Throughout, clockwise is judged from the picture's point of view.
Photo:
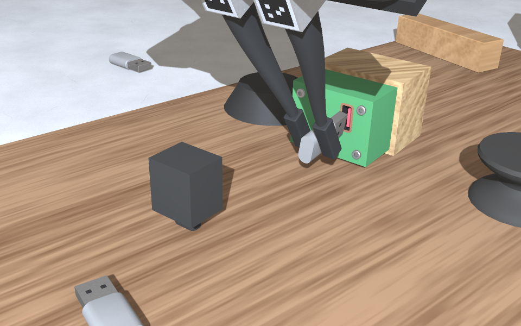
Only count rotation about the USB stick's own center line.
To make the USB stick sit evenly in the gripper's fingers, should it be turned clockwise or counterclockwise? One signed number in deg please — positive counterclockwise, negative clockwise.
11
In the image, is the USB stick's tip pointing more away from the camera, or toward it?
Away
